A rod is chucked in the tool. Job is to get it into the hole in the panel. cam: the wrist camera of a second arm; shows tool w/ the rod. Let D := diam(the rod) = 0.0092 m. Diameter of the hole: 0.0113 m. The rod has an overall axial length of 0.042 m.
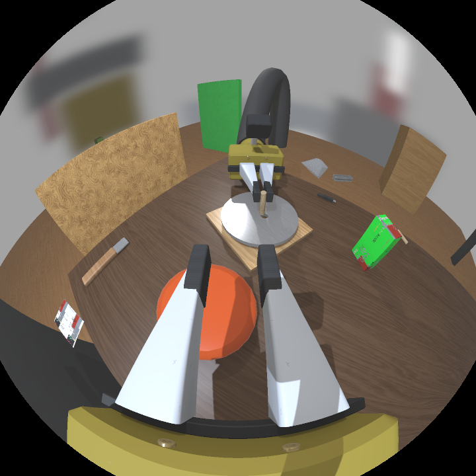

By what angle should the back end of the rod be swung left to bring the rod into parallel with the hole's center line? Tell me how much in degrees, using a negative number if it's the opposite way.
-2

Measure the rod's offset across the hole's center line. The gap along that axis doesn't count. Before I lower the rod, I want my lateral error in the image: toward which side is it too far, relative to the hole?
The left.

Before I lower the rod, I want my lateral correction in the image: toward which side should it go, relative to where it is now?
The right.

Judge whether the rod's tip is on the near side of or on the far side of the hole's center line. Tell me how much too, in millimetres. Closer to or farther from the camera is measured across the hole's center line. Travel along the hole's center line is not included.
Can't tell exactly from this view: somewhere between 5.0 mm to the near side and 6.0 mm to the far side. I'd look again from closer, or from another side.
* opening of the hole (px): (264, 215)
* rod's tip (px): (261, 213)
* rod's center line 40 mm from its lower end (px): (263, 193)
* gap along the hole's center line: 2.4 mm
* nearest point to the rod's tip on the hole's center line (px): (264, 214)
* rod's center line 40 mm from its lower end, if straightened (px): (264, 193)
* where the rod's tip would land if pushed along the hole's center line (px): (261, 214)
